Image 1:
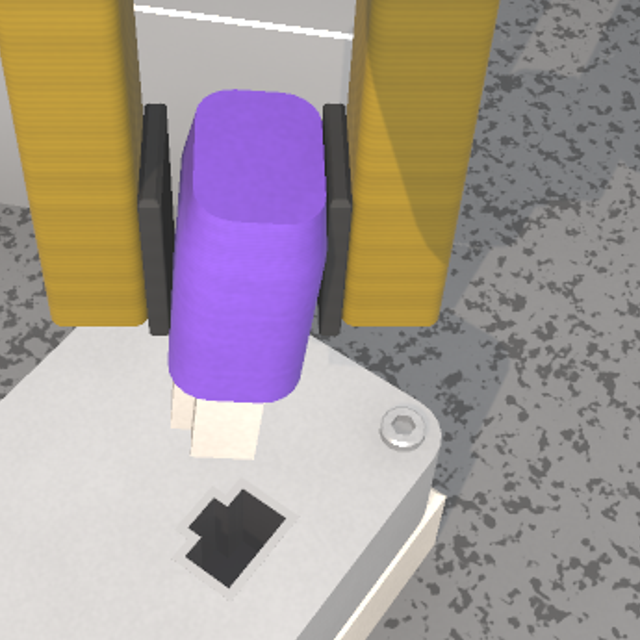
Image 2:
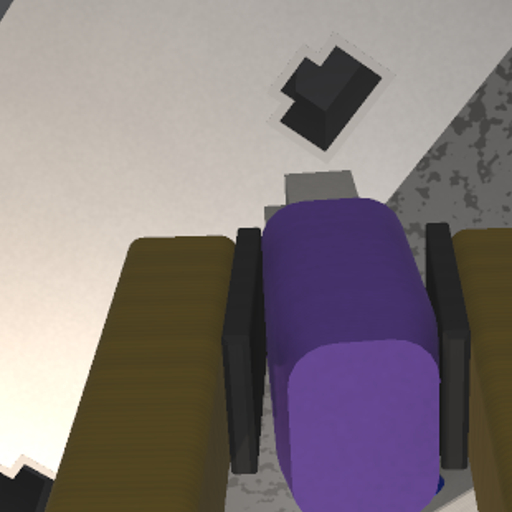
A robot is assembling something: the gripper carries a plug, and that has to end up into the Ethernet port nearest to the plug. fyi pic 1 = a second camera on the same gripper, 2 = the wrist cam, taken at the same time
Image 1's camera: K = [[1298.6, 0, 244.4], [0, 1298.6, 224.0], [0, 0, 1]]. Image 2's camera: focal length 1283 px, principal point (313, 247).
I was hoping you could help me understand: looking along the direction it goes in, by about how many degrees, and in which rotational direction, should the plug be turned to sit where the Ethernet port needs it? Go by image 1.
37° clockwise
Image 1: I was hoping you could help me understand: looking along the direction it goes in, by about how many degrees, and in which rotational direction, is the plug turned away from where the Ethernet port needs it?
37° counterclockwise
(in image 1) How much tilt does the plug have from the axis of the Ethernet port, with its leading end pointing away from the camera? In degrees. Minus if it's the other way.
-1
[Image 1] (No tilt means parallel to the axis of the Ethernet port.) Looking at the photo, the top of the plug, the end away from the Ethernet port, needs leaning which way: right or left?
left
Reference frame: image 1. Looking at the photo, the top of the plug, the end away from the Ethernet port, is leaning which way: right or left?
right
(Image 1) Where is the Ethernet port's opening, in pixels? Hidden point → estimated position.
(236, 537)
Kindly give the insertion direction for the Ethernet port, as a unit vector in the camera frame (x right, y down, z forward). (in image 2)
[0.01, -0.44, 0.90]
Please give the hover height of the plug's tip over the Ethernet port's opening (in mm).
33 mm
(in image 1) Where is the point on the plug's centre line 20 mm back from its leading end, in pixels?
(238, 296)
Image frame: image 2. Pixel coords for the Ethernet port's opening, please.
(330, 99)
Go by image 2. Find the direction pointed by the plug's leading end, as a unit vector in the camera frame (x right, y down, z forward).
[-0.08, -0.41, 0.91]
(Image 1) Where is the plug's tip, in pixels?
(222, 412)
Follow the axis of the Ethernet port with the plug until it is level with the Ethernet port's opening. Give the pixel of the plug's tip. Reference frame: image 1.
(225, 550)
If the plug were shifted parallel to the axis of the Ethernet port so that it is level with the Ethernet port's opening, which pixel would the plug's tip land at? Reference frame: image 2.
(320, 113)
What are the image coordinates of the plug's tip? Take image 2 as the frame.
(319, 224)
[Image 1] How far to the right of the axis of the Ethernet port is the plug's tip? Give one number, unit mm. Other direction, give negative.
-1
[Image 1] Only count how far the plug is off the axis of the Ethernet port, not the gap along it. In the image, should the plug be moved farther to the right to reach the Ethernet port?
Yes
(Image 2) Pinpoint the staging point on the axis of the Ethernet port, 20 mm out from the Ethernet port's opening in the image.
(331, 160)
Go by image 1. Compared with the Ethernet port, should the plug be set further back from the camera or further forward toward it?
Further back
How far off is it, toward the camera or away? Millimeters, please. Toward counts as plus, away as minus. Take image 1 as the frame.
+2 mm
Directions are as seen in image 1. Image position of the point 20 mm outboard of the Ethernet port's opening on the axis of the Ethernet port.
(235, 457)
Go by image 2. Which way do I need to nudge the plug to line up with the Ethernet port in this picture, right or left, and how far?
Right, 1 mm
